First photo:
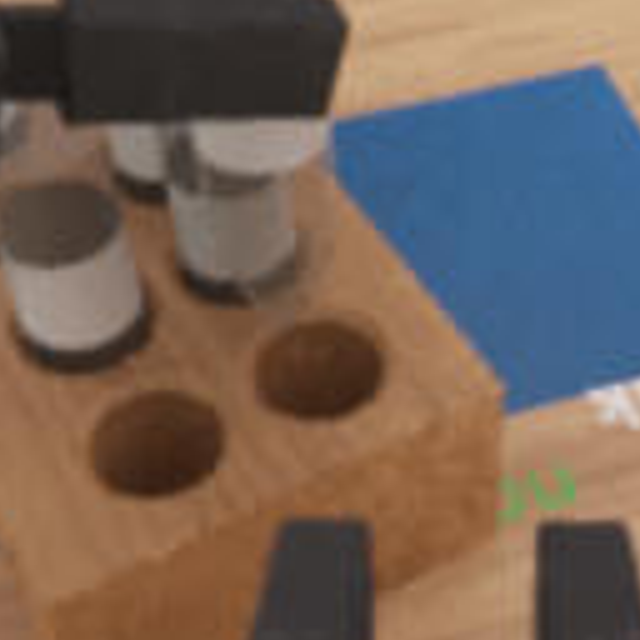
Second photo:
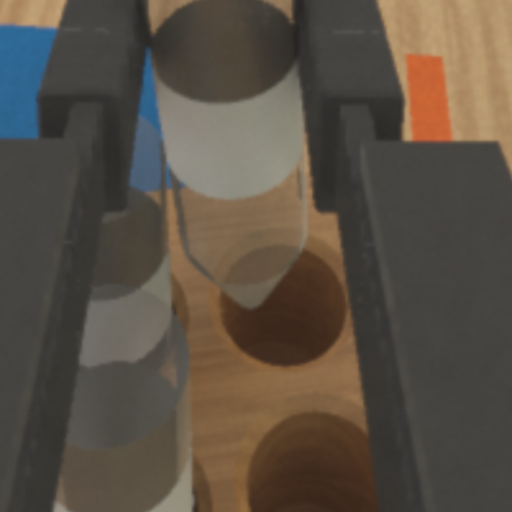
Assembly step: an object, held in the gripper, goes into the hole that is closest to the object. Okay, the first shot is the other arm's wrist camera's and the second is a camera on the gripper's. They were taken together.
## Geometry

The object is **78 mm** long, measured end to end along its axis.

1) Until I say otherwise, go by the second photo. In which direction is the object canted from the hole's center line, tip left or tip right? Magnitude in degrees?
right, 4.9°
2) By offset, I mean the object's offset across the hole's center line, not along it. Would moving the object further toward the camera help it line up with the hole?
No
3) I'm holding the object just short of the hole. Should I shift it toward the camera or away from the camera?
I should shift it away from the camera.
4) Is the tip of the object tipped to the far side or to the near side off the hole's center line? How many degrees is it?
near side, 1.2°
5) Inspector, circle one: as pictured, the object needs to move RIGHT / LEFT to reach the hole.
Right
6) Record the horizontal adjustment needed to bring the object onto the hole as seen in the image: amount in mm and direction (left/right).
6 mm right
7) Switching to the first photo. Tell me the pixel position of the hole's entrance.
[316, 362]
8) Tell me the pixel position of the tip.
[283, 318]
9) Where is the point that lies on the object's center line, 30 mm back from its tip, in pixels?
[267, 179]
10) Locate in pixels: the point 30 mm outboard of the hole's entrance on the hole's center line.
[303, 238]
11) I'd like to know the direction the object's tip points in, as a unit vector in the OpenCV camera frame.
[0.00, 0.72, 0.69]
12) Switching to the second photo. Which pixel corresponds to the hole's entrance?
[283, 296]
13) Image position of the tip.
[250, 293]
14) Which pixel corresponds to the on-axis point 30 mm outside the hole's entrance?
[290, 190]
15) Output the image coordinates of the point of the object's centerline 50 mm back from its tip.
[228, 88]
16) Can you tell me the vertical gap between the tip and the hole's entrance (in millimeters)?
6 mm
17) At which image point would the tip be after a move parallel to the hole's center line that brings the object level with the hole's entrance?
[249, 314]
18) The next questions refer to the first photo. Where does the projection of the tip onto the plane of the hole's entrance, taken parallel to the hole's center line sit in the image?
[286, 343]
